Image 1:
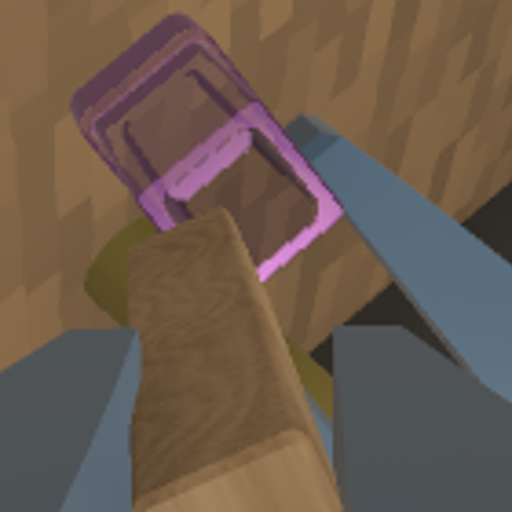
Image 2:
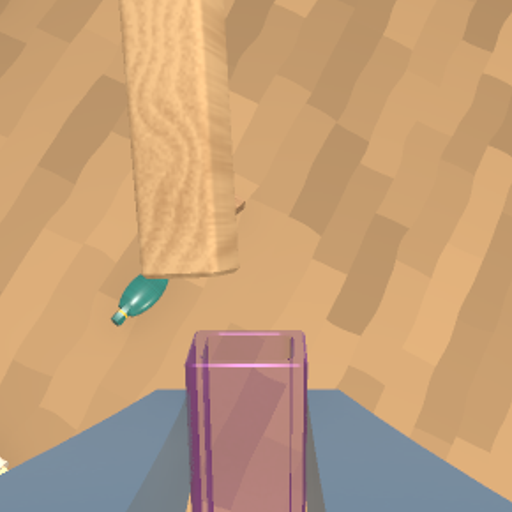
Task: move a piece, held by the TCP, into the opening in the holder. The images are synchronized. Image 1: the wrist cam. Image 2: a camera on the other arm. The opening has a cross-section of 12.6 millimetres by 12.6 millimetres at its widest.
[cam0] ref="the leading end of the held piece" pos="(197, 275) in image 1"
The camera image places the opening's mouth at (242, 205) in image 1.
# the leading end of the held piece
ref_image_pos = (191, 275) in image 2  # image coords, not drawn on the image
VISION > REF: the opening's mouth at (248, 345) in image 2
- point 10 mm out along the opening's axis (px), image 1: (262, 231)
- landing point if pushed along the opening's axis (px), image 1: (180, 247)
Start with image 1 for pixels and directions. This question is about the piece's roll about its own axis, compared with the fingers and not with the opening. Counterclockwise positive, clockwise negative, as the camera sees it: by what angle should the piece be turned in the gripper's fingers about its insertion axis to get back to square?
-23°
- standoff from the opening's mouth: 0.0100 m
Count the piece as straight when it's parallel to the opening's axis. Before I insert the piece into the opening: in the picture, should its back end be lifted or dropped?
Dropped
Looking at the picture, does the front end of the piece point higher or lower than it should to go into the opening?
lower
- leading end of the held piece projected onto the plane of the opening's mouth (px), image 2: (194, 344)
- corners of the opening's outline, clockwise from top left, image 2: (207, 333), (291, 333), (292, 359), (200, 359)
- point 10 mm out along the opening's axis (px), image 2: (247, 277)
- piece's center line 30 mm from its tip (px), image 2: (175, 46)
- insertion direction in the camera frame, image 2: [0.00, 0.92, 0.39]
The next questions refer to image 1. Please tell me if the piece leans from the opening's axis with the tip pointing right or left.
right
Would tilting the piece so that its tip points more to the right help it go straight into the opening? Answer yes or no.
no
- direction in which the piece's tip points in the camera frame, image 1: [-0.07, -0.26, 0.96]
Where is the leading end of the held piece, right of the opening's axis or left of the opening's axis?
left
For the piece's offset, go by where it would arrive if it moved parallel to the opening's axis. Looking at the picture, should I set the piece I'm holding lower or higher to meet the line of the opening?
higher
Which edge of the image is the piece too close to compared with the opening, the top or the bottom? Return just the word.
bottom
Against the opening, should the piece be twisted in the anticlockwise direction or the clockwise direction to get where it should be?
anticlockwise
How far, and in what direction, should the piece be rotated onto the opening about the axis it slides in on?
14 degrees counterclockwise
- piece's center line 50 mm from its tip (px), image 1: (226, 414)
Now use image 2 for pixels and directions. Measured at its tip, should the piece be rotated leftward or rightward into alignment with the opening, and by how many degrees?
Leftward, 2°
